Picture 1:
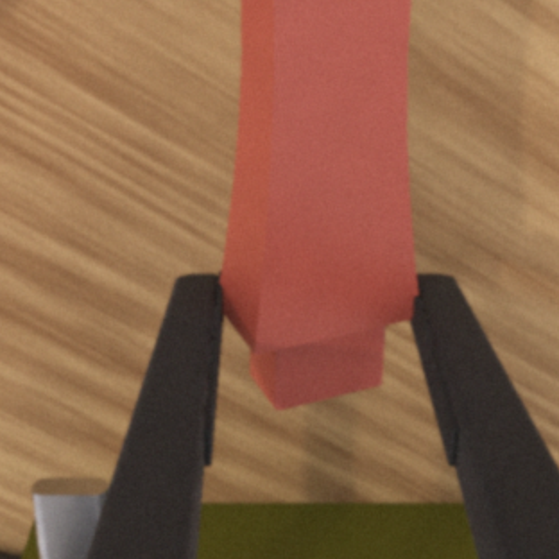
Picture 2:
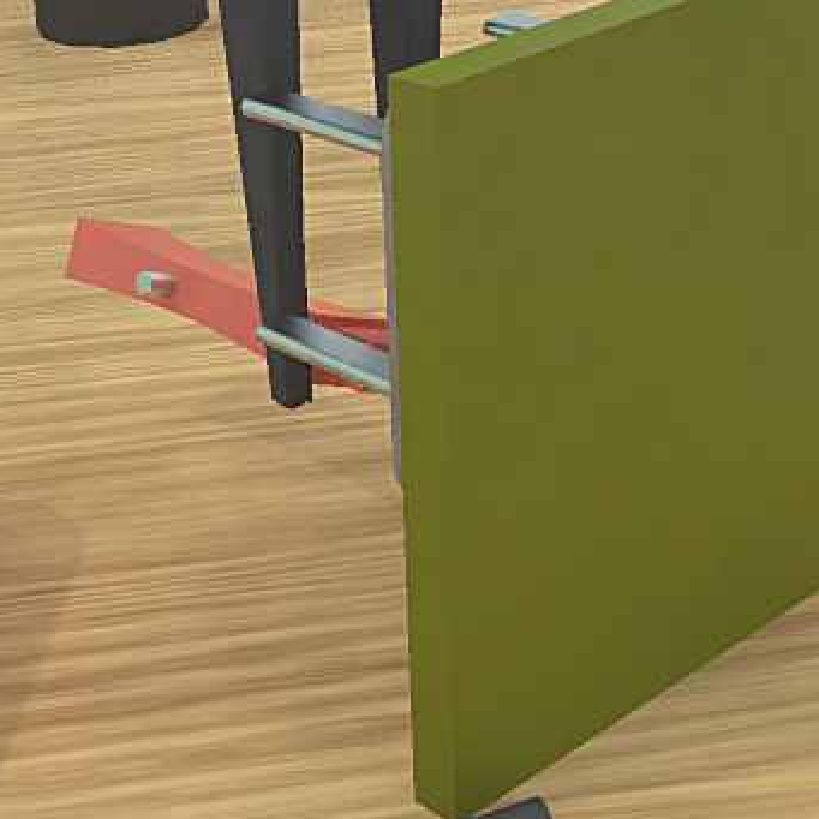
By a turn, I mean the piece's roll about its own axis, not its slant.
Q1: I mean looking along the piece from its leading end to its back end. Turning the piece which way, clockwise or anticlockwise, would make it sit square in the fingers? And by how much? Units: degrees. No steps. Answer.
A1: Anticlockwise, 23°
